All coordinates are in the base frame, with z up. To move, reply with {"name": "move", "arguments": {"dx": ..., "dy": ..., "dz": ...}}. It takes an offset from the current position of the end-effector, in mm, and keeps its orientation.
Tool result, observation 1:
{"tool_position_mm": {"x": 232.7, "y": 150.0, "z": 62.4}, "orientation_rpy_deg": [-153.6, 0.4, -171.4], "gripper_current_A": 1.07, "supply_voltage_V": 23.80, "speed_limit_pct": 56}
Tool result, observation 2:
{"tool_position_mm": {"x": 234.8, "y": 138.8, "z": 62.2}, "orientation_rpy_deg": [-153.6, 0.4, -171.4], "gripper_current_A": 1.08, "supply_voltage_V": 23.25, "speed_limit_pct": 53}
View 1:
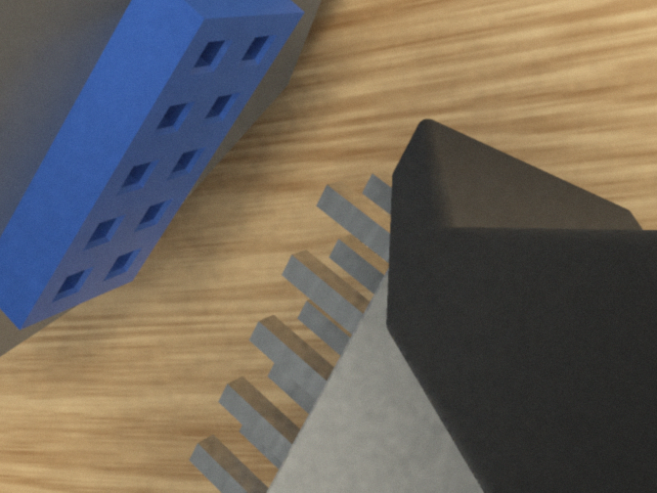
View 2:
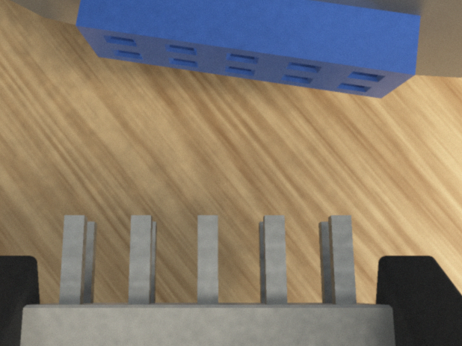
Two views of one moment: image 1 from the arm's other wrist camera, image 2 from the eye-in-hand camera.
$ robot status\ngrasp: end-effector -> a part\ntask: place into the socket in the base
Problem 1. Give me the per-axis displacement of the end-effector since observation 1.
{"x": 2.1, "y": -11.2, "z": -0.2}
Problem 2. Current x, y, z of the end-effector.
{"x": 234.8, "y": 138.8, "z": 62.2}
